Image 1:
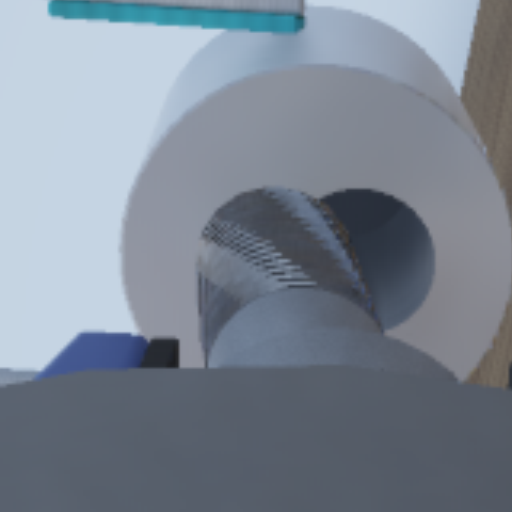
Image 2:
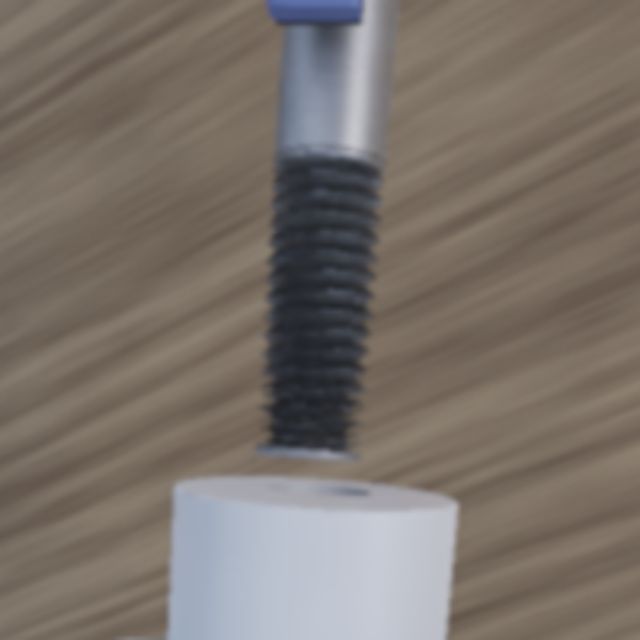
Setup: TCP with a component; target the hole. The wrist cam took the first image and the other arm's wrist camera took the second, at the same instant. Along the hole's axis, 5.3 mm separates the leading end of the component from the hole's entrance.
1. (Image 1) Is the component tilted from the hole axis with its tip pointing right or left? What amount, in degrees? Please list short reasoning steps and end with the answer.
Tip at (273, 259)
30 mm back along its center line: (293, 341)
If it were straight, that would be at (270, 339)
The difference has a component of 22.3 px right
At about 11.51 px/mm, that's 22.3 / 11.51 = 1.9 mm
Its tail end leans asin(1.9 / 30) = 4° that way, so its tip points left
Answer: Left, 4°
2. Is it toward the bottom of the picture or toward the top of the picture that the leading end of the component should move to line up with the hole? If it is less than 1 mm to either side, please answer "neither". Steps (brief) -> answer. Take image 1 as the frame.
Tip at (273, 259), hole at (359, 262)
Gap along the axis ≈ 5.3 mm
Pushed straight in, it lands at (274, 246)
Its miss has a component of 19.8 px toward the top of the picture
Scale that way ≈ 9.16 px/mm
Offset = 19.8 / 9.16 = 2.2 mm
Answer: Down
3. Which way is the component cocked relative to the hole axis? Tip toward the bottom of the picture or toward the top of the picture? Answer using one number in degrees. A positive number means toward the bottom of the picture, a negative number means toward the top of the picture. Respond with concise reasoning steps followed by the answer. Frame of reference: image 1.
Tip at (273, 259)
30 mm back along its center line: (293, 341)
If it were straight, that would be at (270, 339)
The difference has a component of 3.5 px toward the bottom of the picture
At about 10.83 px/mm, that's 3.5 / 10.83 = 0.3 mm
Its tail end leans asin(0.3 / 30) = 1° that way, so its tip points toward the top of the picture
Answer: -1
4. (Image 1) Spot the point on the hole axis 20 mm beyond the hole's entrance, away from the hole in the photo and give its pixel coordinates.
(366, 312)
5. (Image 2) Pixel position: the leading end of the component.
(307, 457)
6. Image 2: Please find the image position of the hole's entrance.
(318, 489)
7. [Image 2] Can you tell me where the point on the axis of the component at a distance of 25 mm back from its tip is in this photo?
(320, 279)
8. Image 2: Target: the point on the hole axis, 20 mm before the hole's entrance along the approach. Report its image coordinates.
(327, 356)
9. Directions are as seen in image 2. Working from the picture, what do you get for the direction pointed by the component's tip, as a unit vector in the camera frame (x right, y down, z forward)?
[-0.07, 0.99, 0.10]
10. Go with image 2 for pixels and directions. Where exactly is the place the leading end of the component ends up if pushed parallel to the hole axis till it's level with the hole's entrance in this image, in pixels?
(304, 495)
